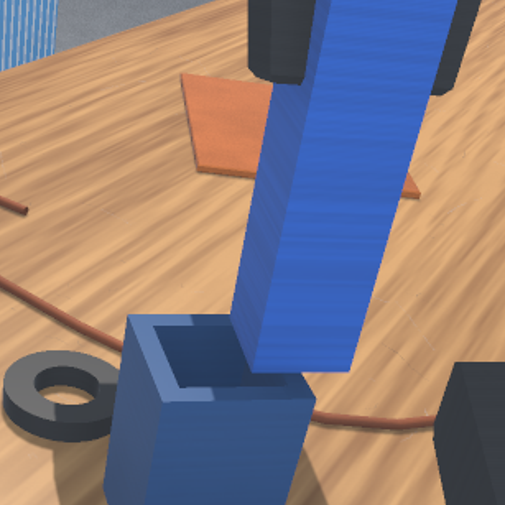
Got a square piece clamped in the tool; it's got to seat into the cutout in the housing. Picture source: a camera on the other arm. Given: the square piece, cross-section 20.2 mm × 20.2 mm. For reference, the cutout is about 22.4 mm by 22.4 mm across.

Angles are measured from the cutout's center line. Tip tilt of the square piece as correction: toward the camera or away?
As correction, the tip should be tilted 2° toward the camera.
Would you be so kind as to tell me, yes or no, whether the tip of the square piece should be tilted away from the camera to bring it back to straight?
No
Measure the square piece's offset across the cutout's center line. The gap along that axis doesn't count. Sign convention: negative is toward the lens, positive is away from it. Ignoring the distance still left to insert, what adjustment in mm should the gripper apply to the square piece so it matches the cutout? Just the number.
-7
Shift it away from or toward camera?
Toward
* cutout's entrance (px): (218, 354)
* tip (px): (287, 344)
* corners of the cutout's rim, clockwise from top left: (152, 325), (254, 325), (288, 386), (179, 387)
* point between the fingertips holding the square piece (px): (347, 86)
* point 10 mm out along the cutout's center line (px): (228, 311)
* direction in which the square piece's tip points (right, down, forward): [-0.12, 0.75, 0.65]
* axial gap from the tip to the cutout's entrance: 0.2 cm
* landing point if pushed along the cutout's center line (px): (285, 352)
